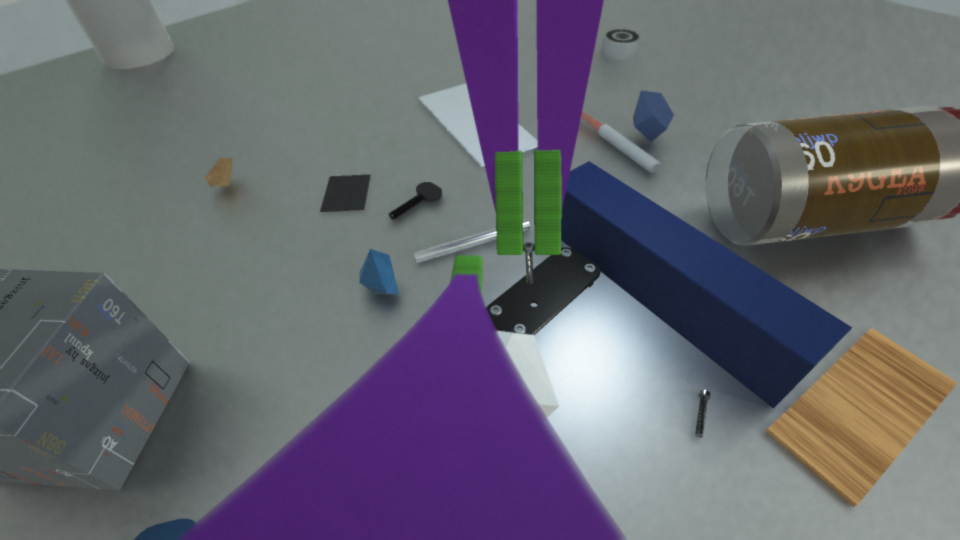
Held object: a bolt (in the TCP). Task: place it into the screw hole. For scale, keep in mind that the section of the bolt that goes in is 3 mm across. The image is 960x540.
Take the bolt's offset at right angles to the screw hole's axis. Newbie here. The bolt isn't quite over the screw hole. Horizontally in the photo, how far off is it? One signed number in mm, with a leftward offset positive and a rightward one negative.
+2.6 mm

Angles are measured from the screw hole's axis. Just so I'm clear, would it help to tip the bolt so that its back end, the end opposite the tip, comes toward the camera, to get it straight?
Yes

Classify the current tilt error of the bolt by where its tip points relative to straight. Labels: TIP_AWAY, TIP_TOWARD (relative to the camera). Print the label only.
TIP_TOWARD

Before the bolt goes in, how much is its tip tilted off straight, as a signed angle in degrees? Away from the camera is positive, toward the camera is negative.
-5.1°

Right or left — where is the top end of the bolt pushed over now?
It is pushed over to the left.

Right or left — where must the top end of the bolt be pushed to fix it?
It must be pushed to the right.

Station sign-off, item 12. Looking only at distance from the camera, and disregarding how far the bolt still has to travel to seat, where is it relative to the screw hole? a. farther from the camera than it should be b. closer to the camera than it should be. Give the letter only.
b

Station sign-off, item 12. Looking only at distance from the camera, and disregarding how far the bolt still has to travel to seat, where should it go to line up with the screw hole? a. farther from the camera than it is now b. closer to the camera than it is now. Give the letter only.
a

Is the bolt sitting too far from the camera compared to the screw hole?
No
